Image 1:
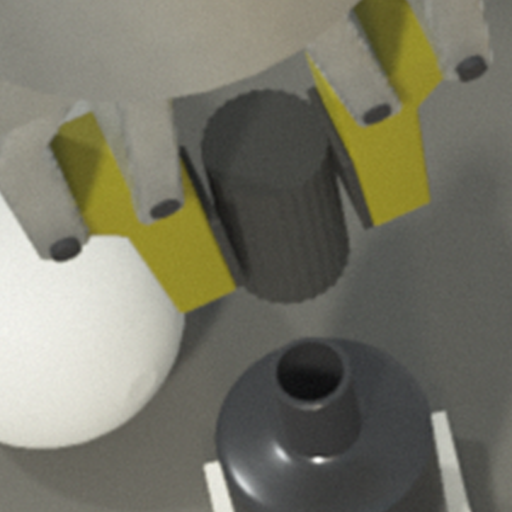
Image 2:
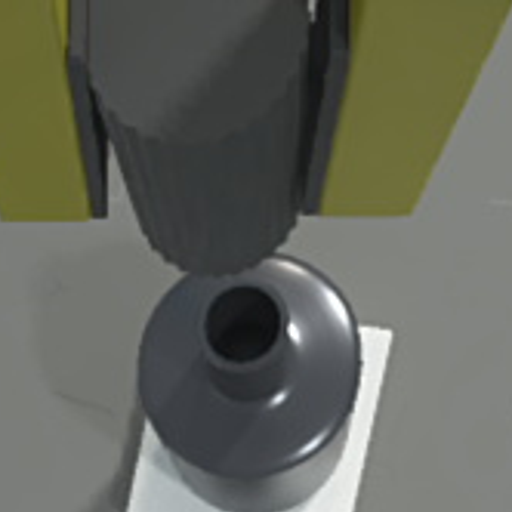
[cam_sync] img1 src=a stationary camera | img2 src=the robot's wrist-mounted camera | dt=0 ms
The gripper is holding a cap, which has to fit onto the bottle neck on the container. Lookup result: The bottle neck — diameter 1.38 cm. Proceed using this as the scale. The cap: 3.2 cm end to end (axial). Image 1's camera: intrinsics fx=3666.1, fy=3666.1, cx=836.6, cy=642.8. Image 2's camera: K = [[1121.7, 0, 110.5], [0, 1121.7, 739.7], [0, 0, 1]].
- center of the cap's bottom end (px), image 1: [289, 251]
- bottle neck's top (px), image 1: [310, 371]
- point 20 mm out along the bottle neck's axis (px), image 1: [296, 312]
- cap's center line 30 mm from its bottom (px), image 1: [265, 149]
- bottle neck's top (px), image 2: [242, 324]
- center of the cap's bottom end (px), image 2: [219, 190]
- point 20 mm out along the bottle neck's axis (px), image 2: [235, 276]
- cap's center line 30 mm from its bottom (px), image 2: [196, 37]
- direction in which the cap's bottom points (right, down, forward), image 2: [0.16, -0.05, 0.99]
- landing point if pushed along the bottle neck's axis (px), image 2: [237, 312]
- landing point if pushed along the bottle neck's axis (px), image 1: [318, 378]
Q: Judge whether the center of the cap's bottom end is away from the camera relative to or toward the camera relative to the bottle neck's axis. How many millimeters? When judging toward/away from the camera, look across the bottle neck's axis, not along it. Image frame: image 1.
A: toward, 1.6 mm
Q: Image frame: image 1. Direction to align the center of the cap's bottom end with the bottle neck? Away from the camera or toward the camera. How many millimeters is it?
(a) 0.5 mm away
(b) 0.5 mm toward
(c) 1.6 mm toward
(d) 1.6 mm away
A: d
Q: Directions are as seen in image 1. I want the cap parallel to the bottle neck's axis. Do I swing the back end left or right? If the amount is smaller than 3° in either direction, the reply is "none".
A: none
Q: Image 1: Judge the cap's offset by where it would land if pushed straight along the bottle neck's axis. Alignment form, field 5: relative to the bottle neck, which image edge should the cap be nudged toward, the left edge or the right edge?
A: Left edge
